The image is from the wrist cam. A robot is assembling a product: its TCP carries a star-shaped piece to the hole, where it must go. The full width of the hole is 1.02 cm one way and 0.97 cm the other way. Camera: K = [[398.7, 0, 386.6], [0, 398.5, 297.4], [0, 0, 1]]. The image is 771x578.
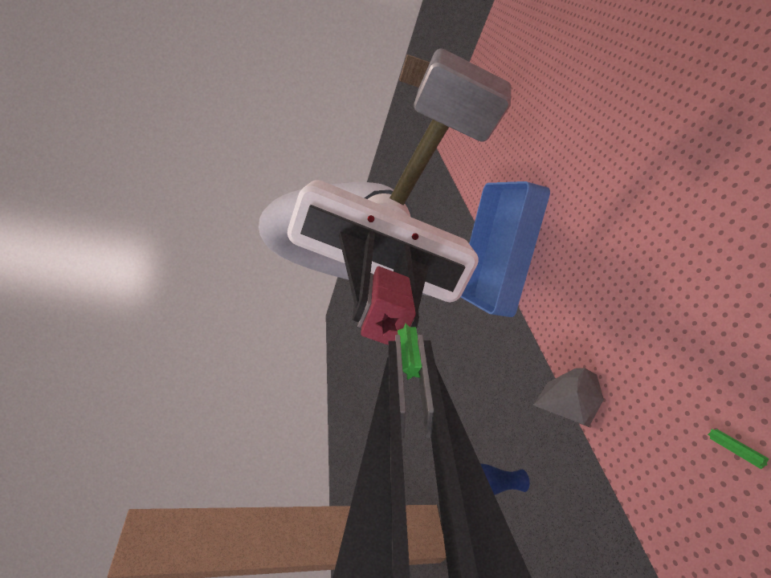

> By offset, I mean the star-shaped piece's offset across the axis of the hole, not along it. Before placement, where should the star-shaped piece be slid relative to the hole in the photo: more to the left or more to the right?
It should be slid more to the left.
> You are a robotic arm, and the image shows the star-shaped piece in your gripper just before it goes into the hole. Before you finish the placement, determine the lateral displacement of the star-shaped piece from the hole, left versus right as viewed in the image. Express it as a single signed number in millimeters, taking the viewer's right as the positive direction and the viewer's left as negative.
+8.1 mm
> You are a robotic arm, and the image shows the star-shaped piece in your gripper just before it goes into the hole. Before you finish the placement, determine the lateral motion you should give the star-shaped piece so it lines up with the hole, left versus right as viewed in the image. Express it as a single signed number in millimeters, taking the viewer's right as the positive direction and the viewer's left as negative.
-8.1 mm
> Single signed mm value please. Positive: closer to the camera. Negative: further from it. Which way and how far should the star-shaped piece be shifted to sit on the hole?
3.7
